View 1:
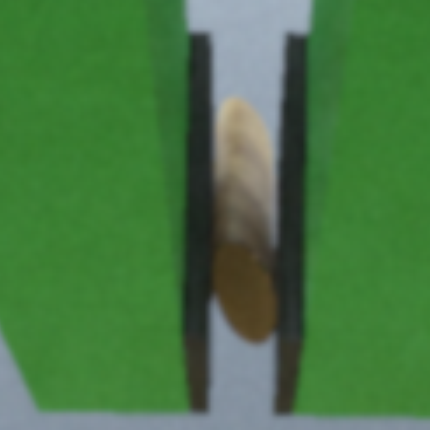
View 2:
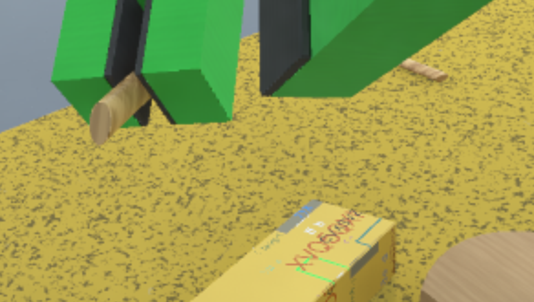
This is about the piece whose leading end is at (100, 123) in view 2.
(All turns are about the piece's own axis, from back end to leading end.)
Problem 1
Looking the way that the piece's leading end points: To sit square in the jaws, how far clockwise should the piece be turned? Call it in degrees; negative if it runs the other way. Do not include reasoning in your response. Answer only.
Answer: 18
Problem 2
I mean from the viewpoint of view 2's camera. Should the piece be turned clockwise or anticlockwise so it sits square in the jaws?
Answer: Anticlockwise
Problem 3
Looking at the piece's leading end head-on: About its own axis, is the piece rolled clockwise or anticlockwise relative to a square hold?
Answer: Clockwise
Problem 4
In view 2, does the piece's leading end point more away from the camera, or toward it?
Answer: Toward
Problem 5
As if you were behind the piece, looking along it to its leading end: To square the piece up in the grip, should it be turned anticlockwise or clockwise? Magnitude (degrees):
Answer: Clockwise, 18°
